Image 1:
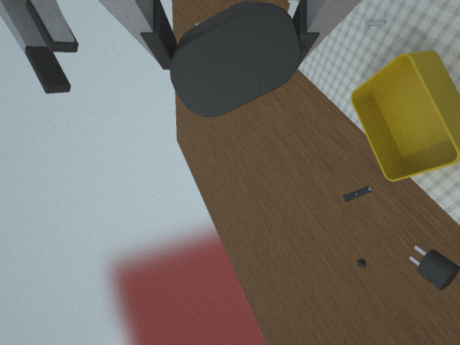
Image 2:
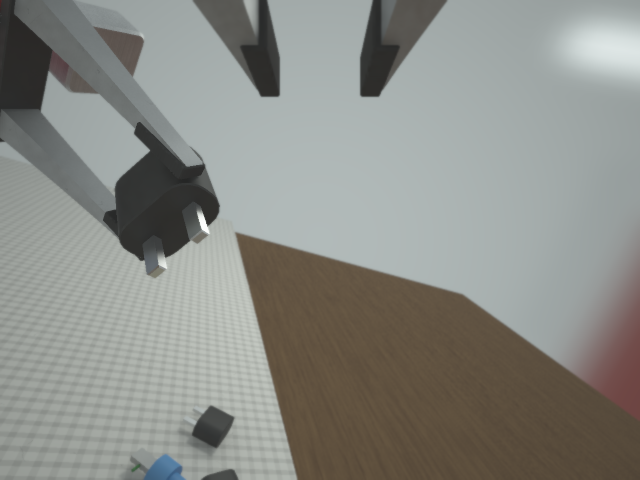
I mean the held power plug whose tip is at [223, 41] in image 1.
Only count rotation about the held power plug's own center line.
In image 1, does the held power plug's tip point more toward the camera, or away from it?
away
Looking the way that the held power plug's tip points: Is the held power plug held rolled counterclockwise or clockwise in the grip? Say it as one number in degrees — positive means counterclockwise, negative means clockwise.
25
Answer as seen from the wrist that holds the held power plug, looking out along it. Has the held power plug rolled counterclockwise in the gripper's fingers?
yes
